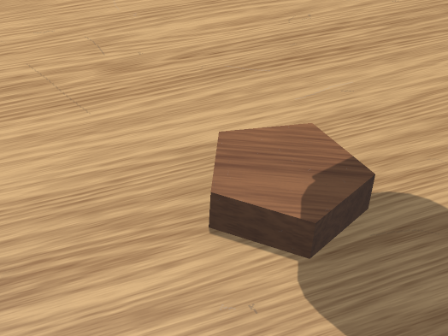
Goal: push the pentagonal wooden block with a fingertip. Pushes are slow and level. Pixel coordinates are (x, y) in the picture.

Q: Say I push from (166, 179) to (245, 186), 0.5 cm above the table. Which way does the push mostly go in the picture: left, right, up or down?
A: right

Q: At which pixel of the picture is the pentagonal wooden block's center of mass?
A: (284, 184)

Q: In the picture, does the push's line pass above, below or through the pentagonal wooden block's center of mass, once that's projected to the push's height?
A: Through it

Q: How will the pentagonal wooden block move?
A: It slides along with almost no turn.
